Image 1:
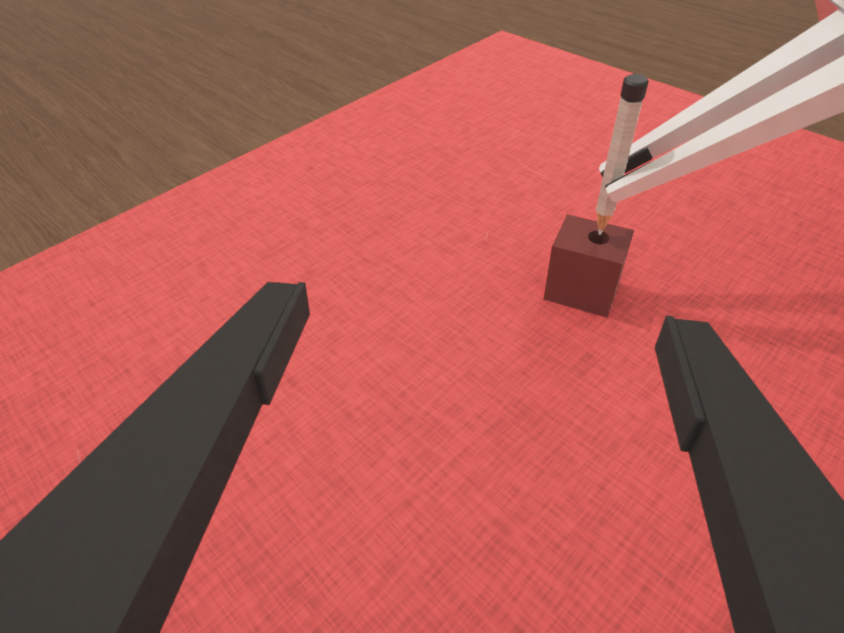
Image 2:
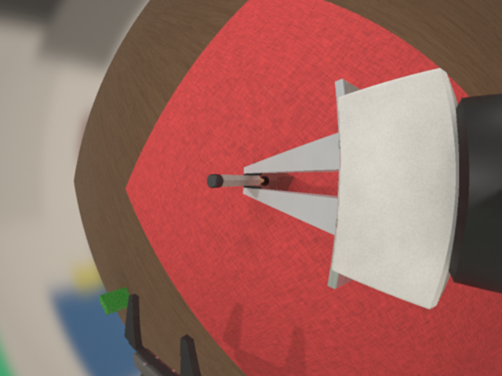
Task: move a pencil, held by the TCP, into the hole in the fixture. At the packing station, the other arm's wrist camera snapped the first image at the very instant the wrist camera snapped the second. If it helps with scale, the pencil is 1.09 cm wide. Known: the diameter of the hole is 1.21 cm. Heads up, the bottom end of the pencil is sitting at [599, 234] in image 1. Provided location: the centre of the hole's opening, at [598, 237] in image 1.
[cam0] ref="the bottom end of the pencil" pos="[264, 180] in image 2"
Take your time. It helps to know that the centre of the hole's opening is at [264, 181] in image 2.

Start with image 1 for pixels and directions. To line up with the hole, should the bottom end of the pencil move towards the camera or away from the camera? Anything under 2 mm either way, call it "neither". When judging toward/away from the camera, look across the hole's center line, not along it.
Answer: neither
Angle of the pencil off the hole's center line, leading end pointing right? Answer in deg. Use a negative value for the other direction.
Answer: 0
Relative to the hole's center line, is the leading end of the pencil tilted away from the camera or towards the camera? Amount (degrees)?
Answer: 1° away
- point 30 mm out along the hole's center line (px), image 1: [609, 192]
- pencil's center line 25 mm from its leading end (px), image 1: [608, 197]
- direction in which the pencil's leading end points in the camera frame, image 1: [0.04, 0.67, 0.74]
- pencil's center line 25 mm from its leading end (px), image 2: [253, 180]
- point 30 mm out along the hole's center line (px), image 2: [251, 180]
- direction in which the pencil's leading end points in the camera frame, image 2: [0.49, -0.03, 0.87]
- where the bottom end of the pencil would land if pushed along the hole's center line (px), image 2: [264, 180]
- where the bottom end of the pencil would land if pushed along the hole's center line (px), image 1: [599, 236]
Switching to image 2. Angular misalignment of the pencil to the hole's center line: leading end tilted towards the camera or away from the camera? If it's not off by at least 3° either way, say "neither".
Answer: neither
